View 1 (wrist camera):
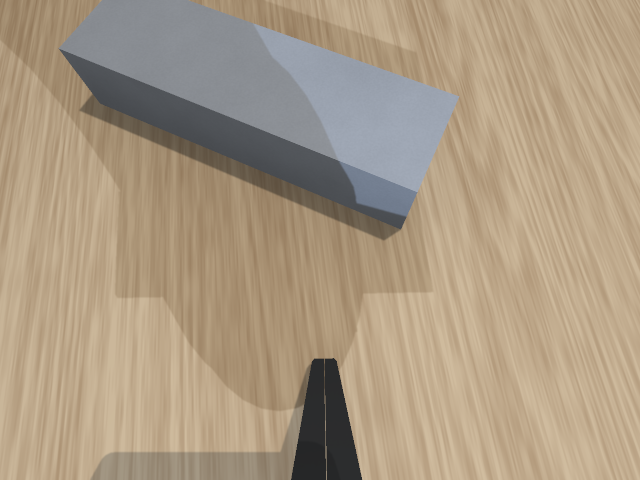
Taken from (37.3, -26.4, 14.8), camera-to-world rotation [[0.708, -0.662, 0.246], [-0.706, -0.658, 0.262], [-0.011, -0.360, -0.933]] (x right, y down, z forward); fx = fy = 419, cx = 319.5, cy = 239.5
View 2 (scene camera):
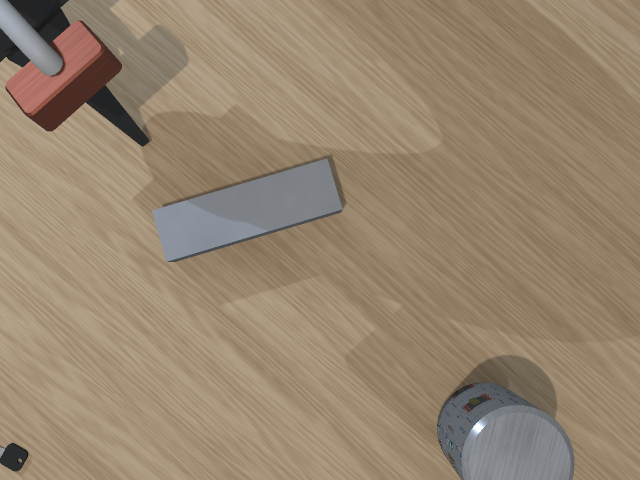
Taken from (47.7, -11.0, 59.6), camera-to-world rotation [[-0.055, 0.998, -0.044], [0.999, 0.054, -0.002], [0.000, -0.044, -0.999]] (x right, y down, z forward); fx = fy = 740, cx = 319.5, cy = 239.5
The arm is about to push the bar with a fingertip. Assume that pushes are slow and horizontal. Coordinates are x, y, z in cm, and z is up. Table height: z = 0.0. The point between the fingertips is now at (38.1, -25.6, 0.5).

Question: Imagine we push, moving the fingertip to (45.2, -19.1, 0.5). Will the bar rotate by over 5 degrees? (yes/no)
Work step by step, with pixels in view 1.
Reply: The push goes from (324, 363) to (334, 120).
In view 1, it goes mostly up.
The center of mass is at (258, 100). Projected to the push's height, it's at (262, 116).
The push's line passes right of the center of mass.
Pushing up, right of the center of mass, turns it counterclockwise.
Answer: yes
